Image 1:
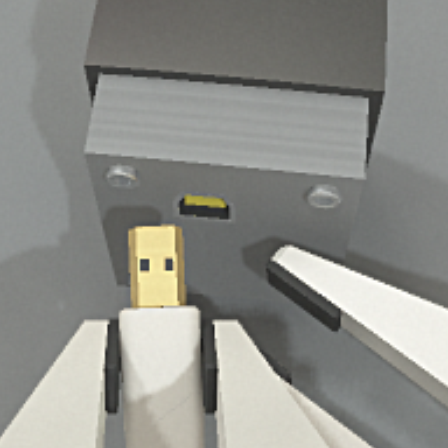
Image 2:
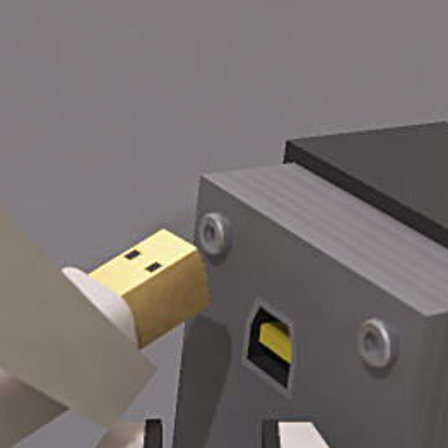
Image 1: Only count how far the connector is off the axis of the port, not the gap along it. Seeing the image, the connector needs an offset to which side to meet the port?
The right
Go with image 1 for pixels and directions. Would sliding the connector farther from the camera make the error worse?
No
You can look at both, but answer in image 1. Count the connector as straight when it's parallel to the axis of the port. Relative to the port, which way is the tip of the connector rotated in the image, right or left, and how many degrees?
Left, 10.7 degrees
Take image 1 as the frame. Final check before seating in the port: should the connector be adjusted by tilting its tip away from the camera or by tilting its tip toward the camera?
It should be adjusted by tilting its tip 16.4° away from the camera.
